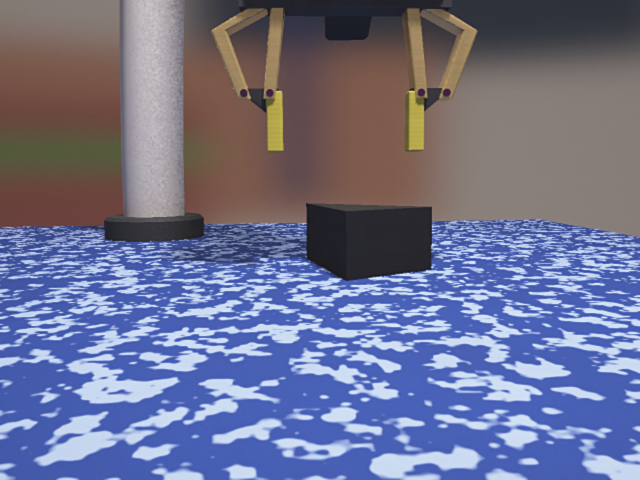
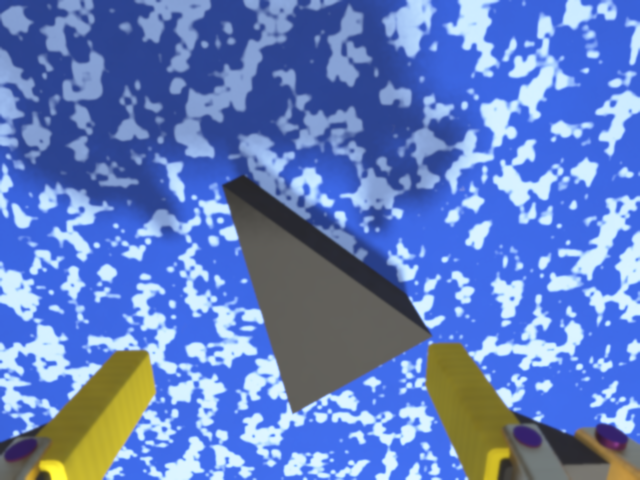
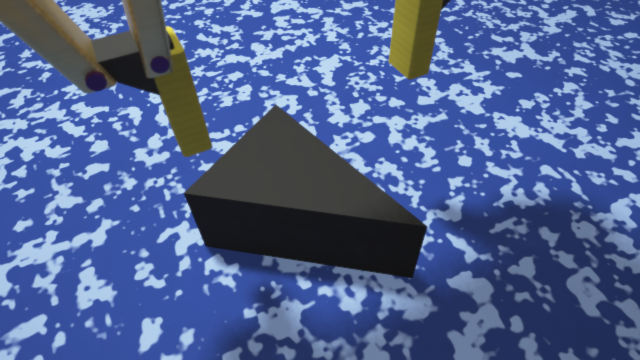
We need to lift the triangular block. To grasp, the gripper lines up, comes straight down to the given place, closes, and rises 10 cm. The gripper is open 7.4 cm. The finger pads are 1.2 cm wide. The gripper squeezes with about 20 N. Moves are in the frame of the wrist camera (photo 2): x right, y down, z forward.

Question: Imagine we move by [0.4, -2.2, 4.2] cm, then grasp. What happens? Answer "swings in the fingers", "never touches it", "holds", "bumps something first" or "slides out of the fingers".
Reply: holds

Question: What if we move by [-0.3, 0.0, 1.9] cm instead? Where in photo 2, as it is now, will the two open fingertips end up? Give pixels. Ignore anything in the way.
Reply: [173, 350] and [400, 345]

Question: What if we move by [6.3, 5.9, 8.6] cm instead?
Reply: [354, 424] and [497, 421]

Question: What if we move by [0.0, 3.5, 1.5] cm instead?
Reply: [175, 466] and [412, 459]
